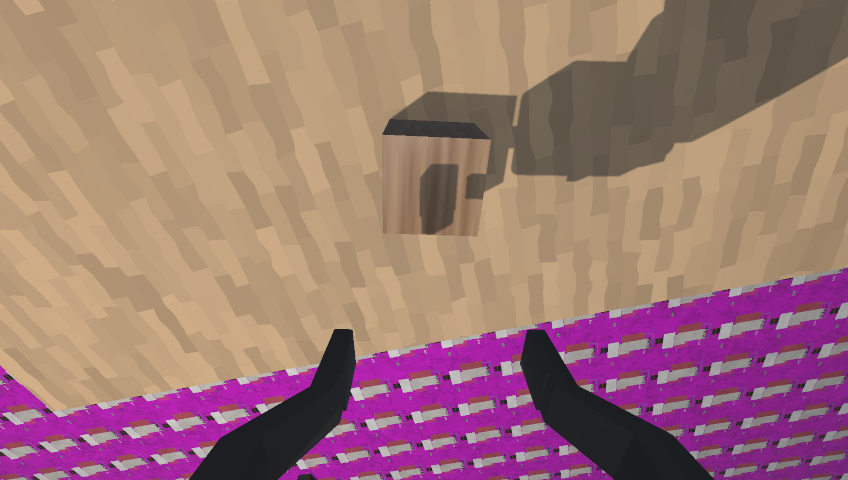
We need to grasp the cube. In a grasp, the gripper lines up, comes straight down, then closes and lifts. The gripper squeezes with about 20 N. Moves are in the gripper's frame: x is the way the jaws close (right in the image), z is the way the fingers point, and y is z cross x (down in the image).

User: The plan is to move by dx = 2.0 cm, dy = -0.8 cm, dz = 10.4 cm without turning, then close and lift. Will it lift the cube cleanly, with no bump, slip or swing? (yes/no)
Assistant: no

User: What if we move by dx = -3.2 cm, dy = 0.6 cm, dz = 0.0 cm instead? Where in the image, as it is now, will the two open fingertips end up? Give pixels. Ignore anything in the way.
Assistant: [275, 358] and [442, 358]

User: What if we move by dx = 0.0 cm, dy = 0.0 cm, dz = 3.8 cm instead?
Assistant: [367, 289] and [501, 289]

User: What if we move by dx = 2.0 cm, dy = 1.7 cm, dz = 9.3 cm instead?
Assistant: [410, 260] and [510, 261]

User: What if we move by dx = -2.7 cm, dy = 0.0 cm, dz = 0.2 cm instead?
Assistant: [287, 342] and [455, 342]
